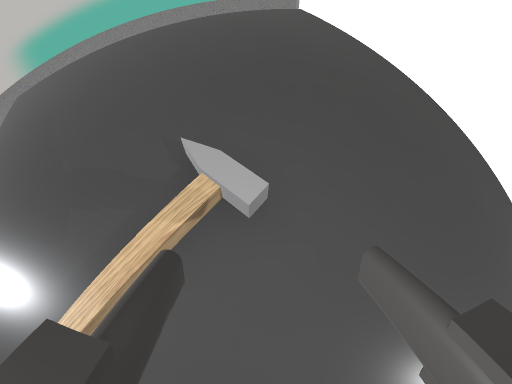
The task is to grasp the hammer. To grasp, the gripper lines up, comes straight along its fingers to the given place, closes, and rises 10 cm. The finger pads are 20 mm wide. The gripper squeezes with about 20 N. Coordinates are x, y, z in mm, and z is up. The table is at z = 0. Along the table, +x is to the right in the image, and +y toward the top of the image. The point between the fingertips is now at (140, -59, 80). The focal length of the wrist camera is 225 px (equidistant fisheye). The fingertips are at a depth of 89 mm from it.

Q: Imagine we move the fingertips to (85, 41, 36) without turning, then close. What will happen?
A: The fingers miss it, and close on air.

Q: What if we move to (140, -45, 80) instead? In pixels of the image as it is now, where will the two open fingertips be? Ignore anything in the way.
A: (186, 241) and (356, 239)

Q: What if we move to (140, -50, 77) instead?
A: (187, 254) and (354, 251)
